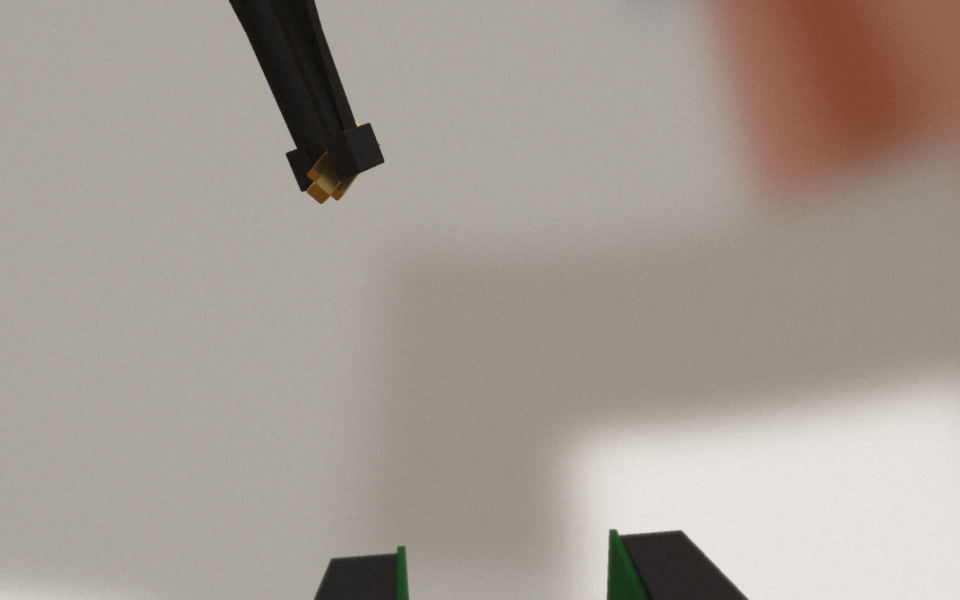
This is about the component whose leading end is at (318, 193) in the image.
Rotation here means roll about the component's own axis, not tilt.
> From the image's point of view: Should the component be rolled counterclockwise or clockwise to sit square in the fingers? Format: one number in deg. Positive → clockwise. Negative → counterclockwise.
20
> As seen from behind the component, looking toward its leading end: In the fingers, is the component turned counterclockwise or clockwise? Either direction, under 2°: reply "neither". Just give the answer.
clockwise
